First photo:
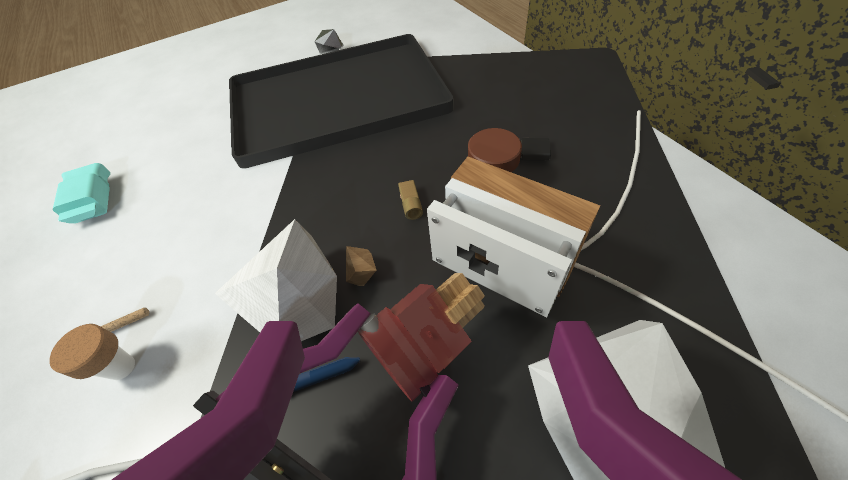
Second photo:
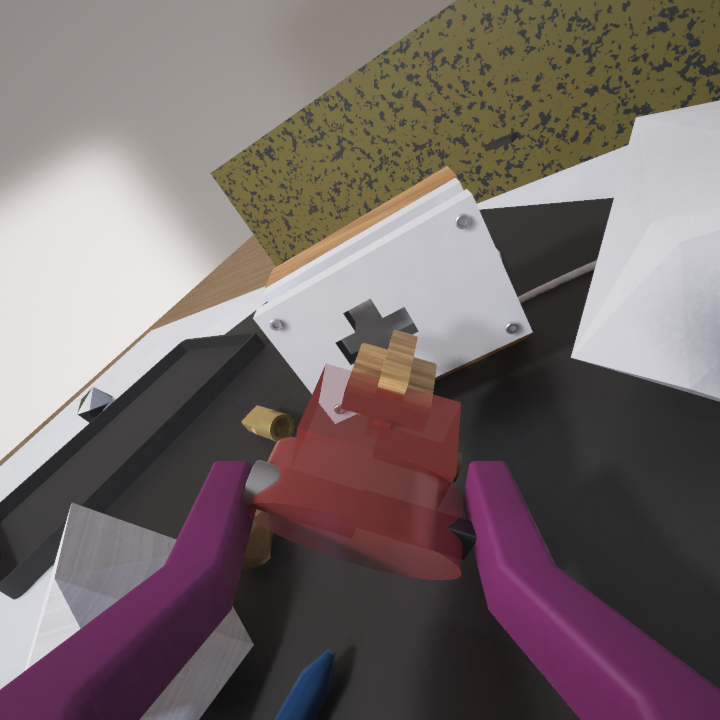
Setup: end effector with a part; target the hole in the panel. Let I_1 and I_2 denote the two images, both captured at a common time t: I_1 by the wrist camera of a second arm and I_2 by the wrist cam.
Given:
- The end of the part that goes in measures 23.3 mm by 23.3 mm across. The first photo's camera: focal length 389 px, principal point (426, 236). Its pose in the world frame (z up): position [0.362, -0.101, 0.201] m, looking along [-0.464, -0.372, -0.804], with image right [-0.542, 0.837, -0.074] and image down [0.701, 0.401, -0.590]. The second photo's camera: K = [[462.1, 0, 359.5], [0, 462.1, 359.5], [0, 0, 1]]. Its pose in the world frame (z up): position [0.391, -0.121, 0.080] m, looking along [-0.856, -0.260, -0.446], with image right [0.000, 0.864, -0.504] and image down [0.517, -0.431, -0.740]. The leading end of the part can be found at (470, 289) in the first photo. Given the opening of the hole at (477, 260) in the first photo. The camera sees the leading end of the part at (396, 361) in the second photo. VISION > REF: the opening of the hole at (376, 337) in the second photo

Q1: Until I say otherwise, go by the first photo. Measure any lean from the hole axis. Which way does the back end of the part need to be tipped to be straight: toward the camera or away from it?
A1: The back end needs to be tipped toward the camera.

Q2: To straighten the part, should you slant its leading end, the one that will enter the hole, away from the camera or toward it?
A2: away

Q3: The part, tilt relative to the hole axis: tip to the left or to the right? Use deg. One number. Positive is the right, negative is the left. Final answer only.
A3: +13.8

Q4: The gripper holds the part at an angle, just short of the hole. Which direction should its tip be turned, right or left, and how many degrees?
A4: Left, 13.8 degrees

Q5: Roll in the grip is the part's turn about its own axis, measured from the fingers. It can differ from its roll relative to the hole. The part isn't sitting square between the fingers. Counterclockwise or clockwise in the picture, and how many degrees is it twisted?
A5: Clockwise, 10.8°

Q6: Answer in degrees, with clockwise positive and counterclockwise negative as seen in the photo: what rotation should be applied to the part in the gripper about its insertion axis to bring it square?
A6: -10.8°

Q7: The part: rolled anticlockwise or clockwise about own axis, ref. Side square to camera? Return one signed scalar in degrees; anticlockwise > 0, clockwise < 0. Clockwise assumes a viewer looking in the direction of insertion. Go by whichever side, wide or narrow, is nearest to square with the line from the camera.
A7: -22.0
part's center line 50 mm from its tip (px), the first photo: (401, 351)
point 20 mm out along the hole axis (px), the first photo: (459, 287)
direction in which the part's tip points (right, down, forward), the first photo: [0.73, -0.58, 0.36]
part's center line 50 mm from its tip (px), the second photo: (362, 498)
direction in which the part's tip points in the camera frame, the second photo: [0.21, -0.61, 0.77]
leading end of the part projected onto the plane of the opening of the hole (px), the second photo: (393, 335)
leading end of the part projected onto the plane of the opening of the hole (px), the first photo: (485, 266)

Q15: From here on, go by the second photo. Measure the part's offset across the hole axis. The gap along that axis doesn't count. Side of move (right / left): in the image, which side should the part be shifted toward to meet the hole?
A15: Left

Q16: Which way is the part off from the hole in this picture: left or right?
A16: right

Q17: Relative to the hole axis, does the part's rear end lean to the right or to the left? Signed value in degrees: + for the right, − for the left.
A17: -13.0

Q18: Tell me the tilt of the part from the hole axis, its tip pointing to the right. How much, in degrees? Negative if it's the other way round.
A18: +13.0
